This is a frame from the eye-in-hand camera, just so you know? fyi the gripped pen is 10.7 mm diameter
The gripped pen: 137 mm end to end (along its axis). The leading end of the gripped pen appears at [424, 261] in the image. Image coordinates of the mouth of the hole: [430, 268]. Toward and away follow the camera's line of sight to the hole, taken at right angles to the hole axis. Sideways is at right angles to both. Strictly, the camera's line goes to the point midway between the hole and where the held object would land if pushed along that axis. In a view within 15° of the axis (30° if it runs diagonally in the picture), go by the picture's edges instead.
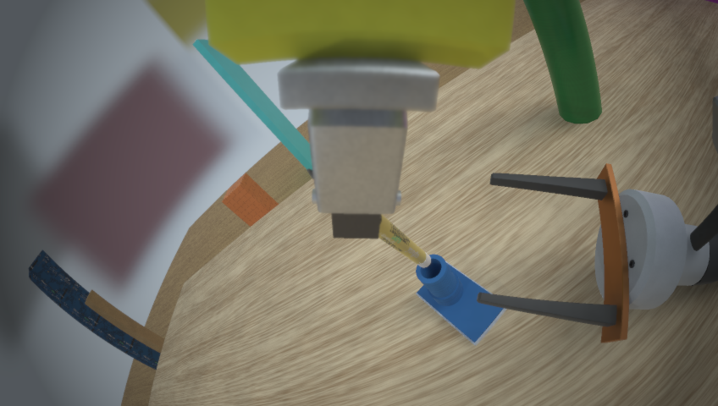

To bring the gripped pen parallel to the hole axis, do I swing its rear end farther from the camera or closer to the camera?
Farther
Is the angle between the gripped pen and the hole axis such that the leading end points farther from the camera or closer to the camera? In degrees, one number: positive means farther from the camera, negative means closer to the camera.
+13.4
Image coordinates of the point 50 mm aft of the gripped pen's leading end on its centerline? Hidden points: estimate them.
[401, 242]
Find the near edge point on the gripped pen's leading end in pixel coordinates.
[428, 265]
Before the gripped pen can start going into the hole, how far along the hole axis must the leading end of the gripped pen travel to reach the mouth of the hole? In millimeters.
12.1 mm
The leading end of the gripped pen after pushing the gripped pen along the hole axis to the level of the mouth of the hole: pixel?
[429, 267]
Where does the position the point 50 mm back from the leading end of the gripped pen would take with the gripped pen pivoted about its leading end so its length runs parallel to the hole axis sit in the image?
[397, 225]
